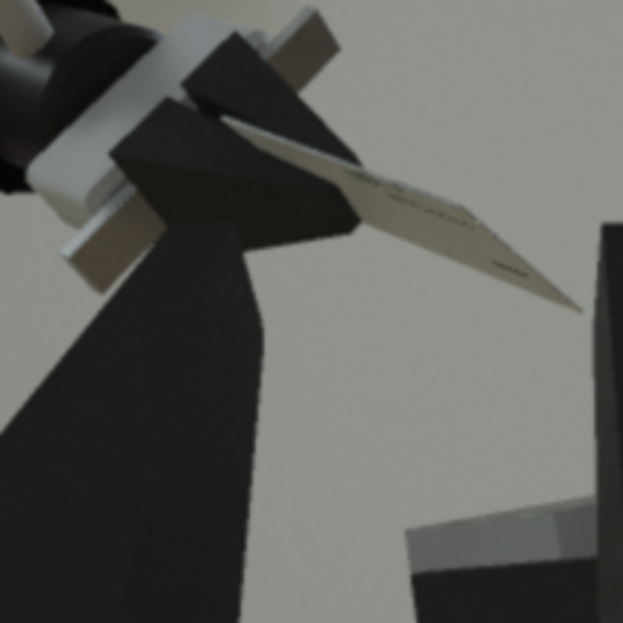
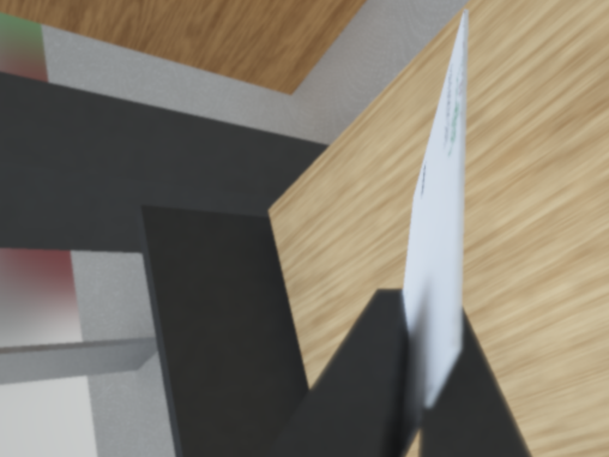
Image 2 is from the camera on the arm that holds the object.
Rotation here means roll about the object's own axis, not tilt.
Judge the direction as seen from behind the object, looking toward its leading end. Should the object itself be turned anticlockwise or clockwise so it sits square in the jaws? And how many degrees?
anticlockwise, 15°
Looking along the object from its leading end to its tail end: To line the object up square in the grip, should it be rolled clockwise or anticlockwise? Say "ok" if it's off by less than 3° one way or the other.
clockwise
